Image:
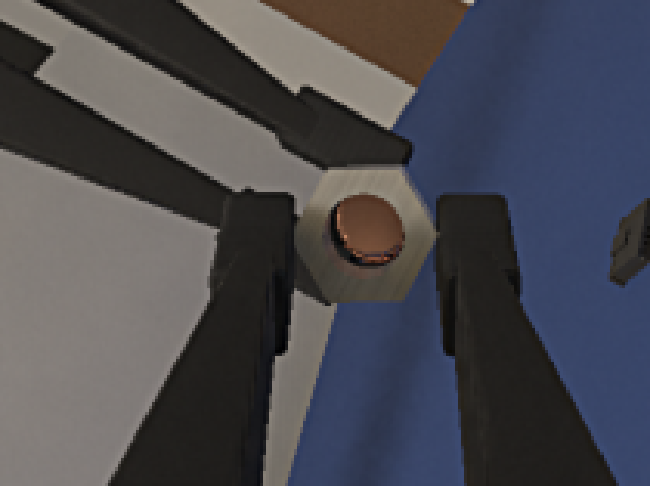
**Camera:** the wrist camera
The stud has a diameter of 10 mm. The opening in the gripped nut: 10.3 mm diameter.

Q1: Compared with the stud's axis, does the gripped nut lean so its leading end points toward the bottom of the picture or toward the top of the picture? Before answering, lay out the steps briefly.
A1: Leading end at (368, 228)
10 mm back along its center line: (362, 237)
If it were straight, that would be at (369, 222)
The difference has a component of 15.0 px toward the bottom of the picture
At about 8.34 px/mm, that's 15.0 / 8.34 = 1.8 mm
Its tail end leans asin(1.8 / 10) = 10° that way, so its leading end points toward the top of the picture
=> up
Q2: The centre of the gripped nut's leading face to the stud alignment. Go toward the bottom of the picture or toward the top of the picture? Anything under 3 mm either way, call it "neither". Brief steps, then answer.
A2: Leading end at (368, 228), stud at (374, 217)
Gap along the axis ≈ 2.6 mm
Pushed straight on, it lands at (368, 229)
Its miss has a component of 11.8 px toward the bottom of the picture
Scale that way ≈ 7.73 px/mm
Offset = 11.8 / 7.73 = 1.5 mm
=> neither
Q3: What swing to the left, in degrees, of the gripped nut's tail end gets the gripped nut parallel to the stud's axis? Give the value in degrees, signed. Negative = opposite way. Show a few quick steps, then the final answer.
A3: Leading end at (368, 228)
10 mm back along its center line: (362, 237)
If it were straight, that would be at (369, 222)
The difference has a component of 6.3 px to the left
At about 8.14 px/mm, that's 6.3 / 8.14 = 0.8 mm
Its tail end leans asin(0.8 / 10) = 5° that way, so its leading end points to the right
=> -5
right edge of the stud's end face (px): (410, 217)
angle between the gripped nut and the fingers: 25 degrees
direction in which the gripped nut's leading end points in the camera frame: [0.07, 0.12, 0.99]
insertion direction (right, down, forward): [-0.01, 0.30, 0.96]
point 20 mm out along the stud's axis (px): (375, 204)
